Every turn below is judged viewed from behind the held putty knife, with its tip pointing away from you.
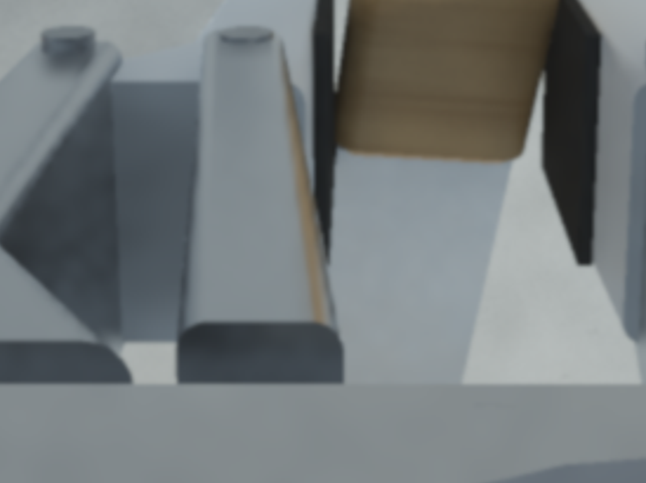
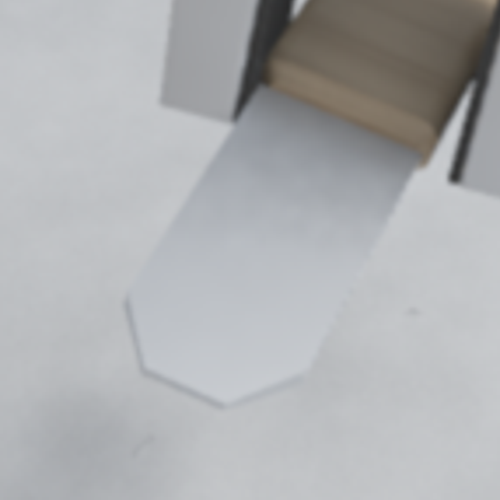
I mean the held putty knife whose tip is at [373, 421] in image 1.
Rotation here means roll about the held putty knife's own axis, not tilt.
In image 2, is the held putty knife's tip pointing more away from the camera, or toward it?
Toward
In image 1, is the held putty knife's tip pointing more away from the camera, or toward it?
Away
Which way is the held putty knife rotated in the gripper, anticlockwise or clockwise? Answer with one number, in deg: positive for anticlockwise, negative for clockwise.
+4.1
